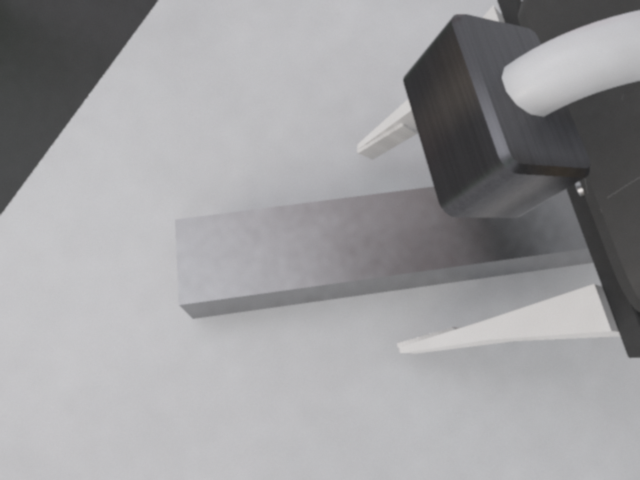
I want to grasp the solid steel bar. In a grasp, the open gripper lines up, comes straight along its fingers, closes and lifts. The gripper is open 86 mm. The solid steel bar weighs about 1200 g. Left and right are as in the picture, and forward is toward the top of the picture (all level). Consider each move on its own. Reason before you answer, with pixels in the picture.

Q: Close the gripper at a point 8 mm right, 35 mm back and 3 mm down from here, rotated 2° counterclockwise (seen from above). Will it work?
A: Open fingertips: (380, 231) and (433, 438)
Their height above the table: 9 mm
Way in: a finger hits the solid steel bar at (436, 205).
Answer: No.

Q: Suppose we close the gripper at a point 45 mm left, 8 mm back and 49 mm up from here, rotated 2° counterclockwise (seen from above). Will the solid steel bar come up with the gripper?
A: Open fingertips: (248, 105) and (288, 338)
Their height above the table: 61 mm
Way in: clear.
Between the pads: nothing. They close 46 mm short of it.
Answer: No

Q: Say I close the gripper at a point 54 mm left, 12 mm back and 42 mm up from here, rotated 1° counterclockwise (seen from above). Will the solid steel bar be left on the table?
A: Open fingertips: (229, 126) and (257, 357)
Their height above the table: 54 mm
Way in: clear.
Between the pads: nothing. They close 36 mm short of it.
Answer: Yes.

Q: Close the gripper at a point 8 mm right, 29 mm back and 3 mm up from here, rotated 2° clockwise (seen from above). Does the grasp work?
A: Open fingertips: (389, 211) and (429, 420)
Their height above the table: 15 mm
Way in: a finger hits the solid steel bar at (430, 195).
Answer: No
